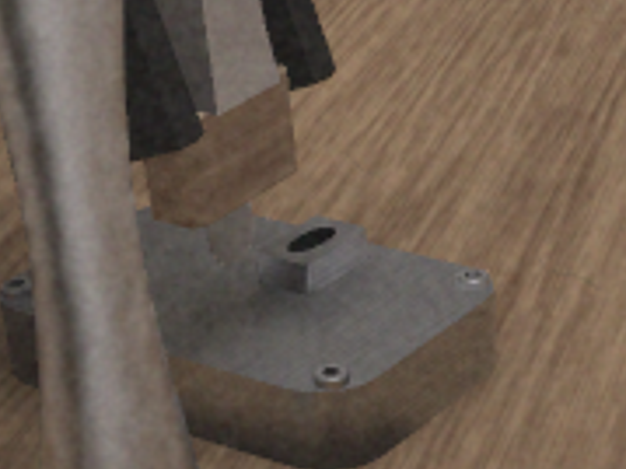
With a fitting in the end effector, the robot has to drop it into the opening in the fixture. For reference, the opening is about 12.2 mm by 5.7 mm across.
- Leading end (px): (234, 257)
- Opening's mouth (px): (311, 239)
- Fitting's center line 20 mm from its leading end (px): (219, 144)
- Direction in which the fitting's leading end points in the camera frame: [0.04, 0.81, 0.59]
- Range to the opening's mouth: 37.8 cm
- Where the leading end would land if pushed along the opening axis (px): (238, 286)
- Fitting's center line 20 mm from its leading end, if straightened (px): (221, 143)
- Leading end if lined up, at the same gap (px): (308, 210)
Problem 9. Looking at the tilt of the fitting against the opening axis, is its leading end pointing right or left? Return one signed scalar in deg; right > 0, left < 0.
+1
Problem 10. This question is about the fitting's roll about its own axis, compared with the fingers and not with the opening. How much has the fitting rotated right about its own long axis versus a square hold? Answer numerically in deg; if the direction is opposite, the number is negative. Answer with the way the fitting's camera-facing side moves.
0
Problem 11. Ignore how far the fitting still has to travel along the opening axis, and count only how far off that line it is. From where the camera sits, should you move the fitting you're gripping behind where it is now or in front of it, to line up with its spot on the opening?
Behind
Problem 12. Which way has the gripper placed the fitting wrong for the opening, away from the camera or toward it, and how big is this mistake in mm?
Toward the camera, 17.1 mm.
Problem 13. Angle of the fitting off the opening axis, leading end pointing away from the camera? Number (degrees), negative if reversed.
+1
